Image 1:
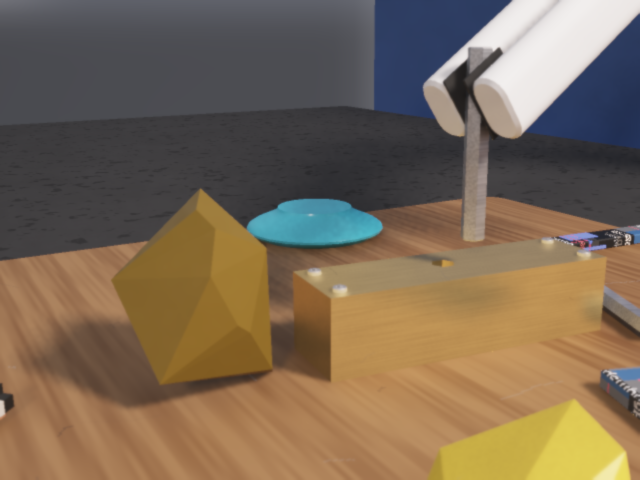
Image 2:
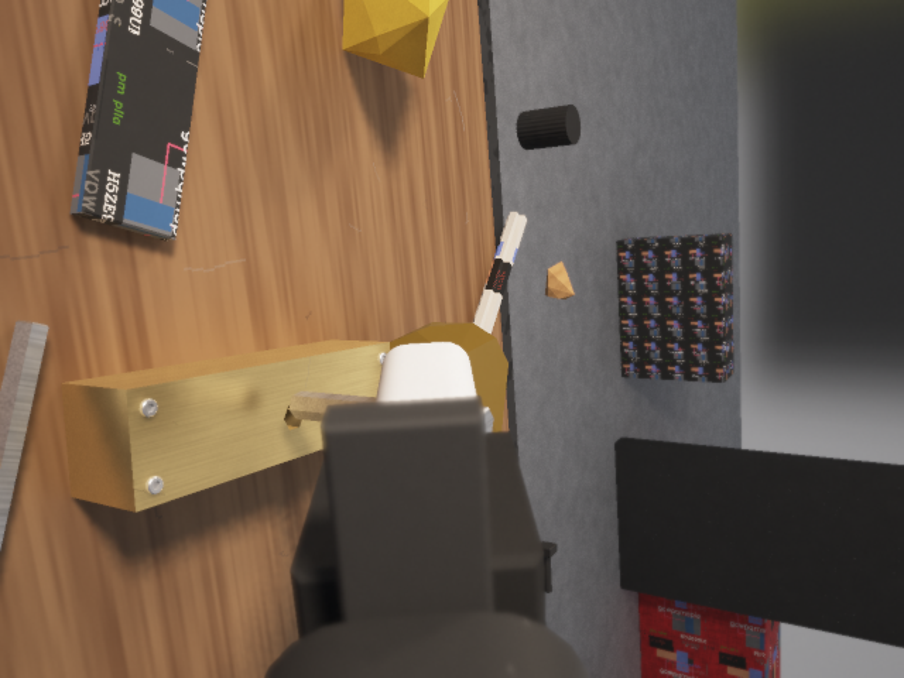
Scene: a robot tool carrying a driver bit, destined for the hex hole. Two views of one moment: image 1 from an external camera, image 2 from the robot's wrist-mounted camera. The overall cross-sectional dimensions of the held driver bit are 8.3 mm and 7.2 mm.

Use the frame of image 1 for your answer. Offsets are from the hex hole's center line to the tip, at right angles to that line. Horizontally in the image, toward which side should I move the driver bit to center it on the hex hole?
The left.
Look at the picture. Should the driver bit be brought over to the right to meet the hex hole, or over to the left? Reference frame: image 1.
left
